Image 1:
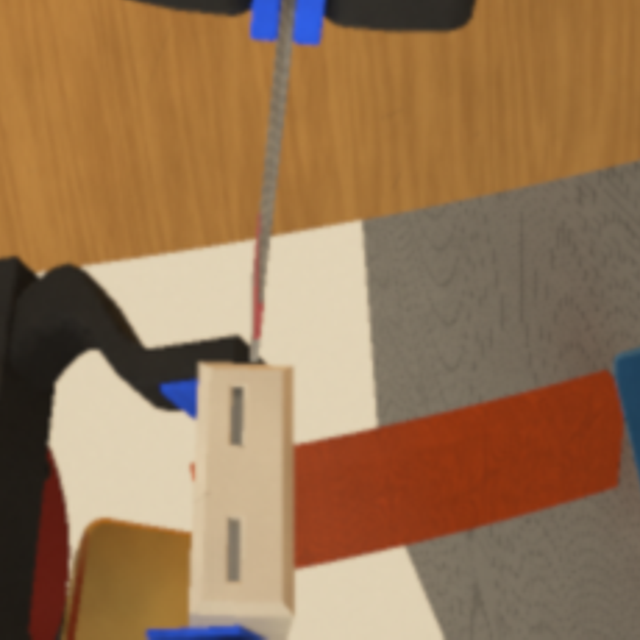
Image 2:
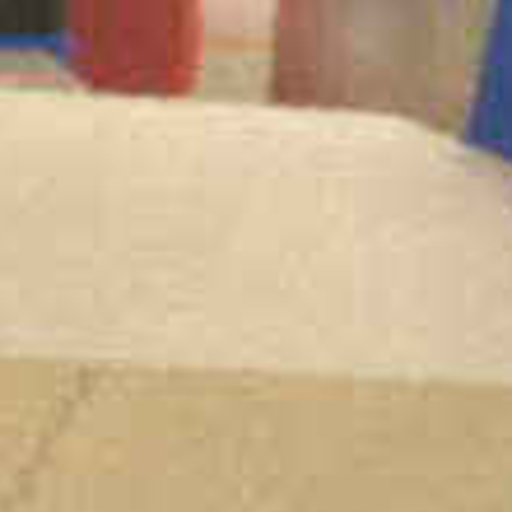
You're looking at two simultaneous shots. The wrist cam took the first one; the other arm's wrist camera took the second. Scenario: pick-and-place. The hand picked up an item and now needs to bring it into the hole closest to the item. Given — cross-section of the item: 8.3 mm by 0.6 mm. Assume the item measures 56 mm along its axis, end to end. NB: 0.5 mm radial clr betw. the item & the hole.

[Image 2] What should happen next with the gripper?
It's lined up and straight, so guide it straight in.
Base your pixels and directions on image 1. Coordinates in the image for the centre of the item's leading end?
(254, 317)
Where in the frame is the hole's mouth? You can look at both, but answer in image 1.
(234, 549)
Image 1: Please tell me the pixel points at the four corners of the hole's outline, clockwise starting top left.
(228, 517), (241, 517), (240, 581), (227, 581)
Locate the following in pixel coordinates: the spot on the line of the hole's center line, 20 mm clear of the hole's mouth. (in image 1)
(238, 503)
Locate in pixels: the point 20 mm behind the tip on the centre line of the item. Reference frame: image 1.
(269, 181)
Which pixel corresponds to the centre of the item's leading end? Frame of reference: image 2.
(35, 89)
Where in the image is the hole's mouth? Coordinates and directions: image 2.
(148, 240)
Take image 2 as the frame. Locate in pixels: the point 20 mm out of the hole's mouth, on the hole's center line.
(98, 174)
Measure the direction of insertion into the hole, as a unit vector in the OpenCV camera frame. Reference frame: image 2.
[0.00, 0.19, -0.98]
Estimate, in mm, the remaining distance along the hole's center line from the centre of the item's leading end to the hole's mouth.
69.0 mm
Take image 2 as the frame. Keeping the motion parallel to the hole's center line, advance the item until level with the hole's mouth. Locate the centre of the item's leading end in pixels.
(151, 239)
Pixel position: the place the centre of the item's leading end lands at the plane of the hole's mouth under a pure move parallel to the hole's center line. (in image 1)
(234, 550)
